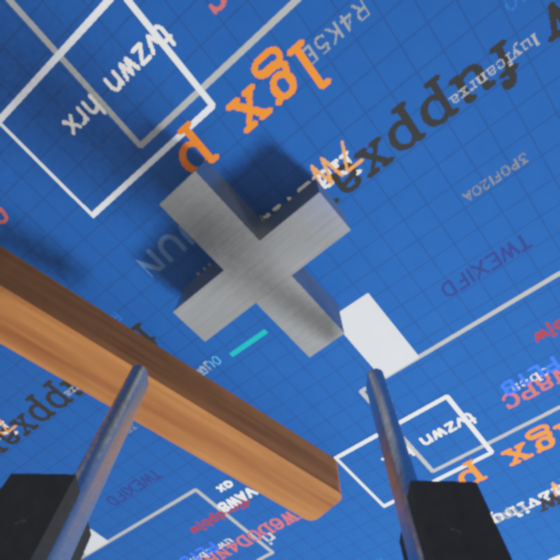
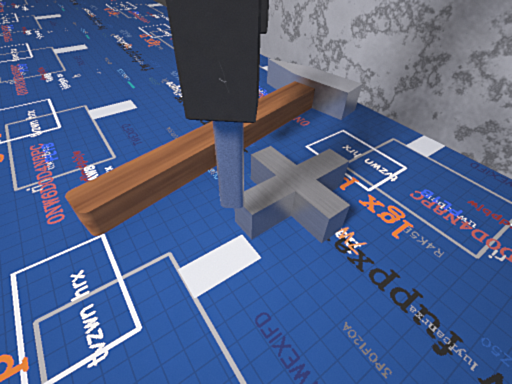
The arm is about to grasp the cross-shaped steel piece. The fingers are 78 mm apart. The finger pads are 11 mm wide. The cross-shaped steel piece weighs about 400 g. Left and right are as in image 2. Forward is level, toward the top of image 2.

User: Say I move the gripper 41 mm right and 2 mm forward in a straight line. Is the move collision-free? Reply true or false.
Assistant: true
